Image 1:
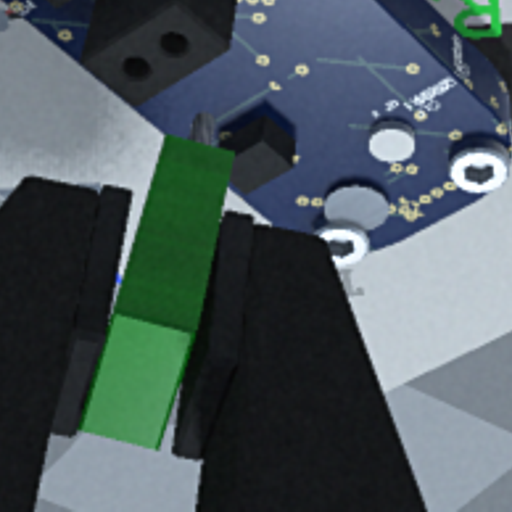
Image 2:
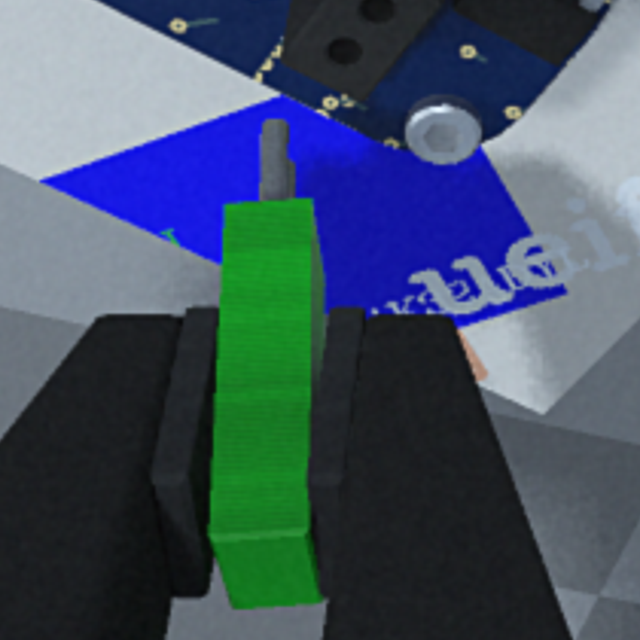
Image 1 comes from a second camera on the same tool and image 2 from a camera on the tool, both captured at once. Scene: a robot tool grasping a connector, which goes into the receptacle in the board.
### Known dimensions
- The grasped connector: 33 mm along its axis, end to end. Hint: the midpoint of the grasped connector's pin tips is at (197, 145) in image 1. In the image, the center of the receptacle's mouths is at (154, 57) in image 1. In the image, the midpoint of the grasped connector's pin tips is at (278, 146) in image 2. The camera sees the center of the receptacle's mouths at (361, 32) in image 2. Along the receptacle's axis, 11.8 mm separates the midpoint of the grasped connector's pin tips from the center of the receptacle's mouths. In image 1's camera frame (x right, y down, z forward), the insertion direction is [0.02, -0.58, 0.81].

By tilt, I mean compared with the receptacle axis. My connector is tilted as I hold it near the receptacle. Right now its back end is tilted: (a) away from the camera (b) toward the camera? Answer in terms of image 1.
b
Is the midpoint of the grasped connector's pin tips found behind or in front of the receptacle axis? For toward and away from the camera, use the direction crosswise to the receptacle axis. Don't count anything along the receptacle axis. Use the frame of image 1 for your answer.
in front
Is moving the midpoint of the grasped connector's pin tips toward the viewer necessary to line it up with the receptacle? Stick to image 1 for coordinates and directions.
no
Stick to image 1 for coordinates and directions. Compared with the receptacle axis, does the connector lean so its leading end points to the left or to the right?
right
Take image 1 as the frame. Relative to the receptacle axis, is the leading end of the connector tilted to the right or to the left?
right
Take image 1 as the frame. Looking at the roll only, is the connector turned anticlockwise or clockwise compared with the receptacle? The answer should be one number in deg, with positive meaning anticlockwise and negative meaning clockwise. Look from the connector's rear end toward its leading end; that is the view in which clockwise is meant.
34.6
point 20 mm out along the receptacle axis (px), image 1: (121, 212)
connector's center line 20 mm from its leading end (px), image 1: (163, 274)
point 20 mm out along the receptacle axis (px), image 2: (339, 202)
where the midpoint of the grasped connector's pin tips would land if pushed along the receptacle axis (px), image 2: (295, 50)
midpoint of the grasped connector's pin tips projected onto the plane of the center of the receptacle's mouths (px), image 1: (212, 57)
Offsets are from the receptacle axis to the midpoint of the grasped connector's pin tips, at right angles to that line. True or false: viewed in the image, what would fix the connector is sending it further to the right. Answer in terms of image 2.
True
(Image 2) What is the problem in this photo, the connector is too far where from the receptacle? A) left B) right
A
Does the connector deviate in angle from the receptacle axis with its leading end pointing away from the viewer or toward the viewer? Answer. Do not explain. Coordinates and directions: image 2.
toward
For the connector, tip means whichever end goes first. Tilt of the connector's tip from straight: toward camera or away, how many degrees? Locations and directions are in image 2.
Toward, 13.2°
